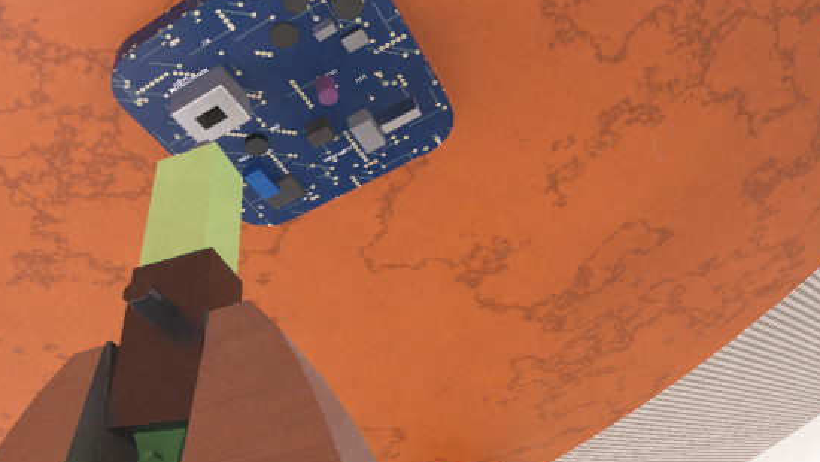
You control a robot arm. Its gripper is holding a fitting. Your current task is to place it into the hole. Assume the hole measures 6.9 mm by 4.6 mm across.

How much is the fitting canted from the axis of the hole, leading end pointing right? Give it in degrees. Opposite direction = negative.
+5

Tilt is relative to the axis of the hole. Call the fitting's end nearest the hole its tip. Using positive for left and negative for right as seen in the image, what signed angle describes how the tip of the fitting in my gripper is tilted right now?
-5°

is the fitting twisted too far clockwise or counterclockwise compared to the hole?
clockwise

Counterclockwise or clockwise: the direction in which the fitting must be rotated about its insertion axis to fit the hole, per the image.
counterclockwise

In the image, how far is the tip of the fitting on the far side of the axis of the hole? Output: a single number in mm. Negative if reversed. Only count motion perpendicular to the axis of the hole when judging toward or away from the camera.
-3.8

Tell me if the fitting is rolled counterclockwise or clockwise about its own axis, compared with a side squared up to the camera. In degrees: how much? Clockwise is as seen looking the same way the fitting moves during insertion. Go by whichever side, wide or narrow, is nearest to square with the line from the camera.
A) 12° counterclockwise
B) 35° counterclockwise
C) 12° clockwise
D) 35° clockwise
B
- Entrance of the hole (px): (211, 117)
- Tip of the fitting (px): (203, 144)
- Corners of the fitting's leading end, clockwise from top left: (194, 143), (207, 138), (212, 145), (199, 150)
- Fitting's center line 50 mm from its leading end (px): (179, 342)
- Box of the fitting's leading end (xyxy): [194, 138, 212, 150]
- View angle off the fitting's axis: 45°
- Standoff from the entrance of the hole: 14.3 mm
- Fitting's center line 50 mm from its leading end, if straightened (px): (204, 335)
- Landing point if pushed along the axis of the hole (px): (203, 105)
